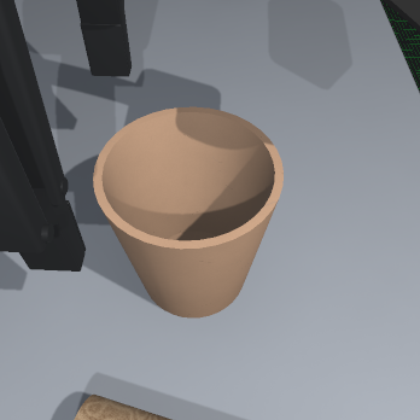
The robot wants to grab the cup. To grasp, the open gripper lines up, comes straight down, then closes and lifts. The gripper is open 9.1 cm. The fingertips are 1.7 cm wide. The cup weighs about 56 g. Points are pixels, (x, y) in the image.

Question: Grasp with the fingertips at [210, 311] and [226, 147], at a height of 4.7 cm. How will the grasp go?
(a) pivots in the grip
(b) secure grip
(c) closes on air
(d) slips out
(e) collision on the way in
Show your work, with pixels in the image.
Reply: Way in: clear.
The fingers overlap it by 3.2 cm from their tips.
Width at the pads: 7.2 cm
Once gripped, the pads press on it head-on.
Weight: about 56 g
Center of mass: [192, 230], 1.3 cm horizontally from the middle of where it's gripped
The pads can hold that.
Answer: b
